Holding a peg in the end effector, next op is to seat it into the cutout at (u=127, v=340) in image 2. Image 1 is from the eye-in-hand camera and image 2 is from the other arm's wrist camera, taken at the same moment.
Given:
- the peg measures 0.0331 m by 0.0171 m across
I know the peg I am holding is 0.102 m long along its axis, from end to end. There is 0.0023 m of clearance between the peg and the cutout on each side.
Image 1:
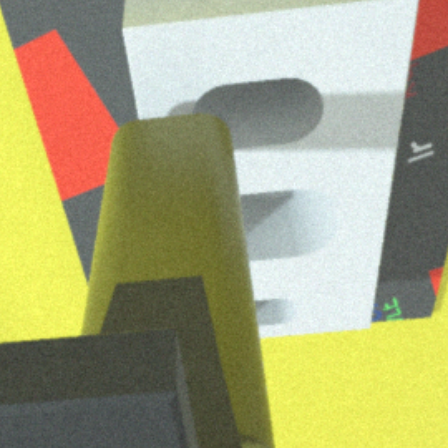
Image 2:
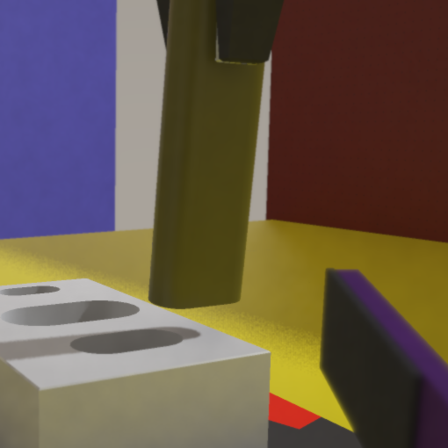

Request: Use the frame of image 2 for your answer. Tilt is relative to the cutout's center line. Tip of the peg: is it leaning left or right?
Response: Left.

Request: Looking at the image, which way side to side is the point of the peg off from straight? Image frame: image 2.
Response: Left

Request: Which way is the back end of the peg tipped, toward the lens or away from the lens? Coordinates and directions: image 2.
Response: Toward the lens

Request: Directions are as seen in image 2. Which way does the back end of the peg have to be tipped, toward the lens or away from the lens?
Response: Away from the lens

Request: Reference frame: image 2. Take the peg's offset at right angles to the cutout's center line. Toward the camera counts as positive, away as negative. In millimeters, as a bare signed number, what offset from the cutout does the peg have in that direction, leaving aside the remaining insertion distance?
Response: -11.8

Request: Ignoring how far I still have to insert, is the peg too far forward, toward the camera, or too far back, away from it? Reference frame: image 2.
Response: It's too far back.

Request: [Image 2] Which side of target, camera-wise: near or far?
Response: Far.

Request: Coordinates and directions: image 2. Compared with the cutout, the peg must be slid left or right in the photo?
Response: Left

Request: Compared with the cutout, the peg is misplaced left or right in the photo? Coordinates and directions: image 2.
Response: Right
